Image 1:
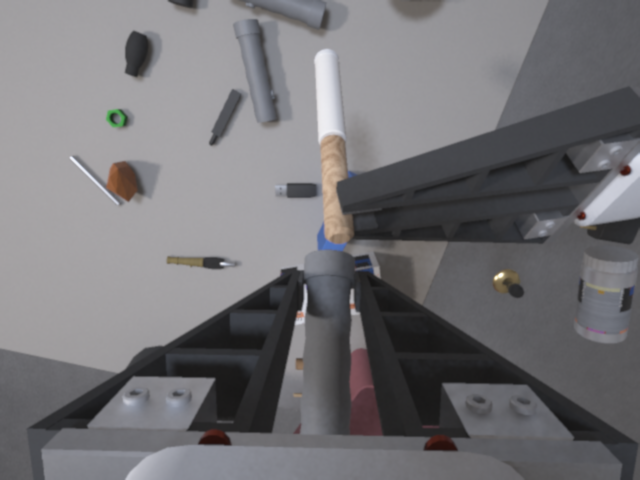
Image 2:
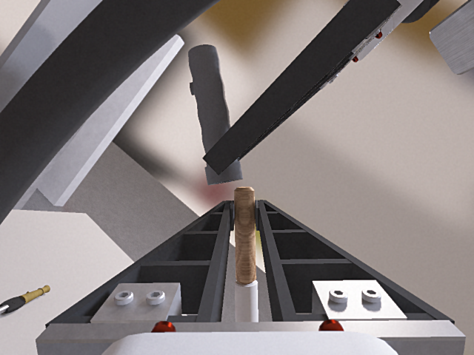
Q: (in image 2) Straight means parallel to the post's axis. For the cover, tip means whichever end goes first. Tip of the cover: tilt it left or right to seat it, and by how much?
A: Left by 9°

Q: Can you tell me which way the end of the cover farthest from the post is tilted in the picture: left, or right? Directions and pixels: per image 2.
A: Left

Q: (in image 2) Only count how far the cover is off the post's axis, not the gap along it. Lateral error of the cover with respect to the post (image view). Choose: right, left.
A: Left

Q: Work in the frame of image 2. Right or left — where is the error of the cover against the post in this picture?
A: Left

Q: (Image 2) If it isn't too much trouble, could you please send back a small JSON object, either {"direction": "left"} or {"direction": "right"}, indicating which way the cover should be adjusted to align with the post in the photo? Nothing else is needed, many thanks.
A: {"direction": "right"}

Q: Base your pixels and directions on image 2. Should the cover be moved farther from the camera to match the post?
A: No

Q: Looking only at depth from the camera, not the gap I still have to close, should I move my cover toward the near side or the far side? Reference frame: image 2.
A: Toward the near side.

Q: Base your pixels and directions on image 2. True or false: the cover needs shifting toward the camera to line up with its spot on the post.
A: True

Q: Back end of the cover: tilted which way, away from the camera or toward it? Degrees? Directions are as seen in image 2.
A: Away from the camera, 4°

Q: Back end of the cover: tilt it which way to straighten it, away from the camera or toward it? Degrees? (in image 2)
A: Toward the camera, 4°
